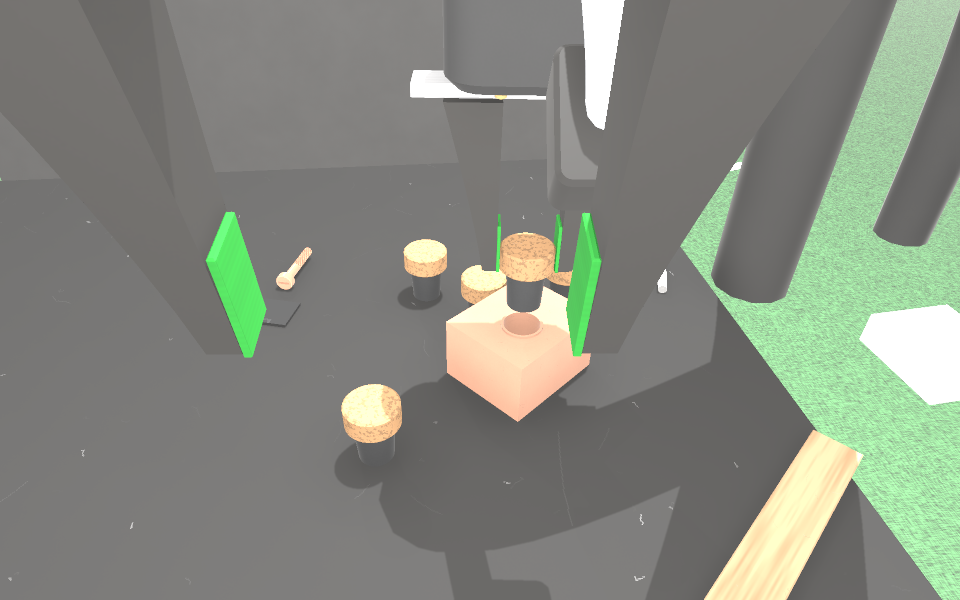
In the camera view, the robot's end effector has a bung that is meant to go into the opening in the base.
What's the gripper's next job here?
It's lined up and straight, so guide it straight in.
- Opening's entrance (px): [522, 323]
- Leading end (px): [523, 302]
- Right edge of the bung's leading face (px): [540, 303]
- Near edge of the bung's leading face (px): [522, 312]
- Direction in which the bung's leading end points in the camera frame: [-0.02, 0.81, 0.59]
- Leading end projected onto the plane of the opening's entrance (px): [522, 323]
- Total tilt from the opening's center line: 0 deg
